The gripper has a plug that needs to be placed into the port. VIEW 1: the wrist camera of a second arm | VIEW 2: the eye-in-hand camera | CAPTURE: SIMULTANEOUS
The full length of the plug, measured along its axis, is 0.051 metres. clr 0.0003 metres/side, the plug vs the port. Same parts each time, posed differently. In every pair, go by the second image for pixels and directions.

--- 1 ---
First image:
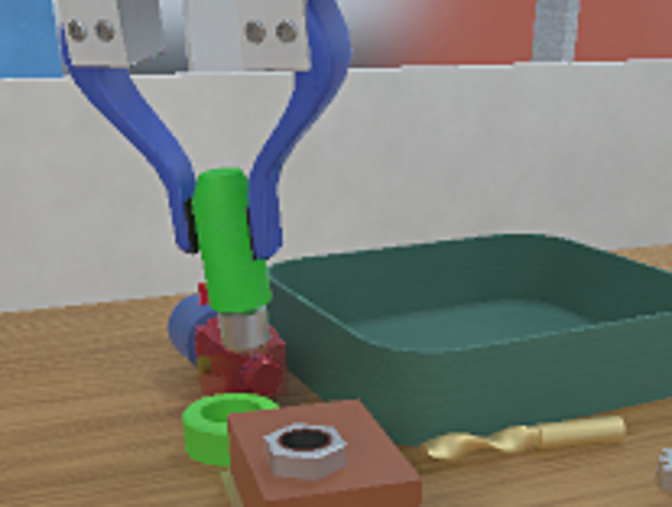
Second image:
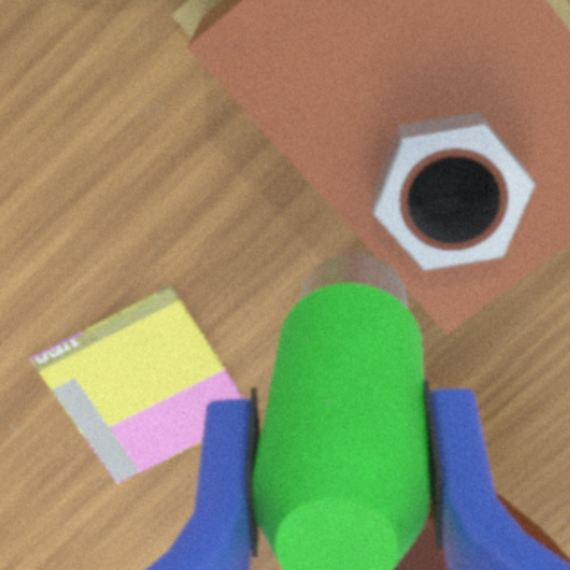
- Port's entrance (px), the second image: (453, 200)

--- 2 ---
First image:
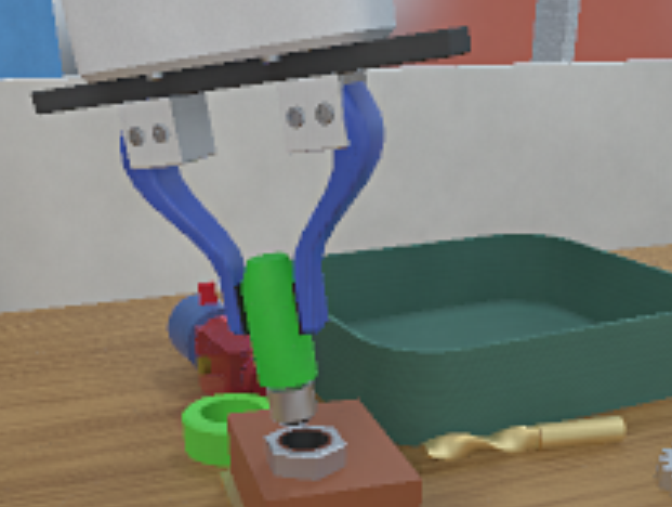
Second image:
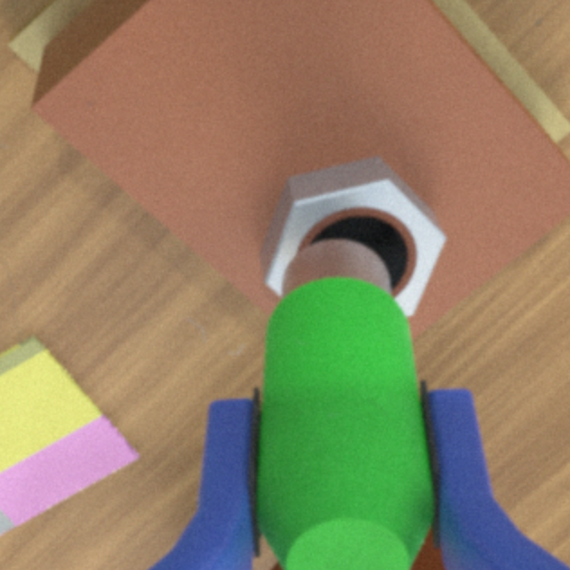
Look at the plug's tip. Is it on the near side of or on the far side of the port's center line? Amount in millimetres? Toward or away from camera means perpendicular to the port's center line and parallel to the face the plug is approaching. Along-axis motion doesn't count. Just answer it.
Near side, 2.3 mm
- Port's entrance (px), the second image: (356, 261)

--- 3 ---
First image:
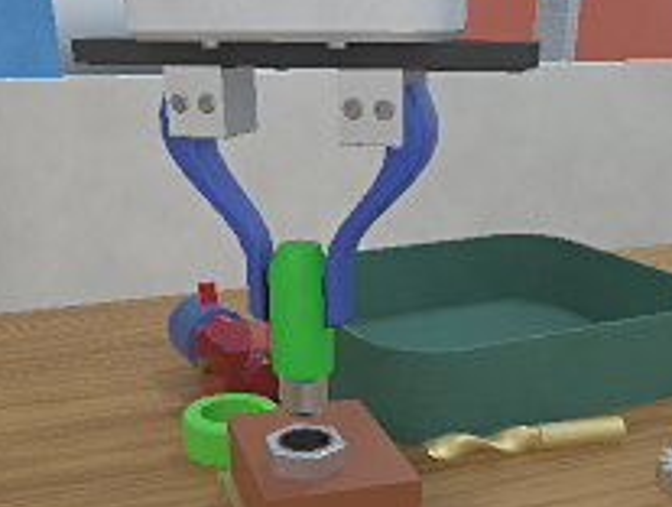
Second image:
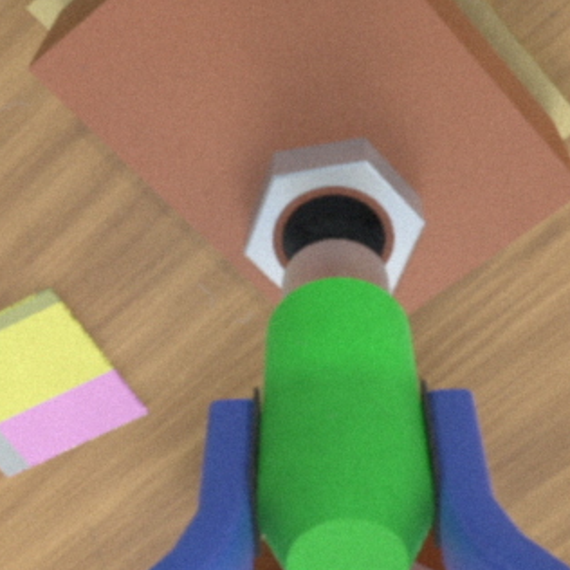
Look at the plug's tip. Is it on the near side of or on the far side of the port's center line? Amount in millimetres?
0.0 mm
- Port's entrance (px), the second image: (333, 239)

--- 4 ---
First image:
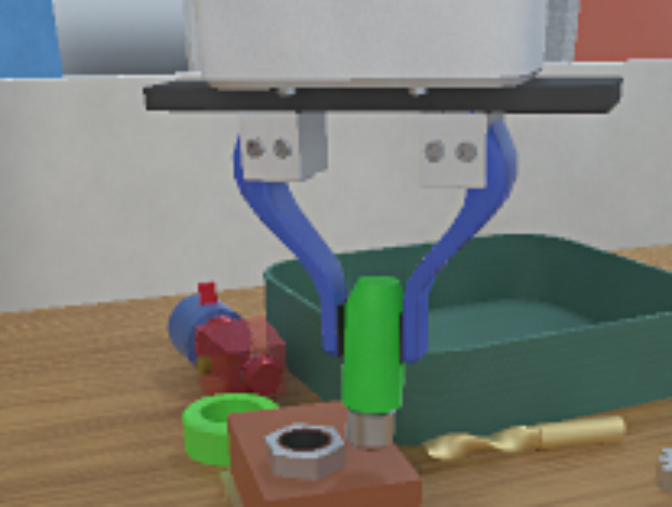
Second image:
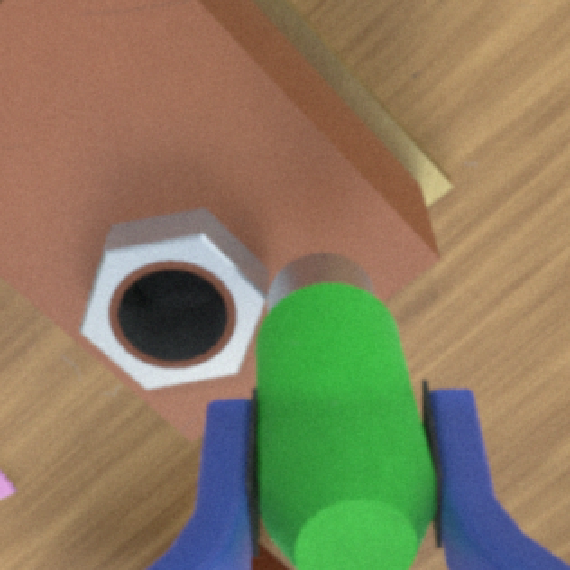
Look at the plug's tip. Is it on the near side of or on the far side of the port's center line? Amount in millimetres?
Near side, 4.9 mm
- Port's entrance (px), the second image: (173, 315)
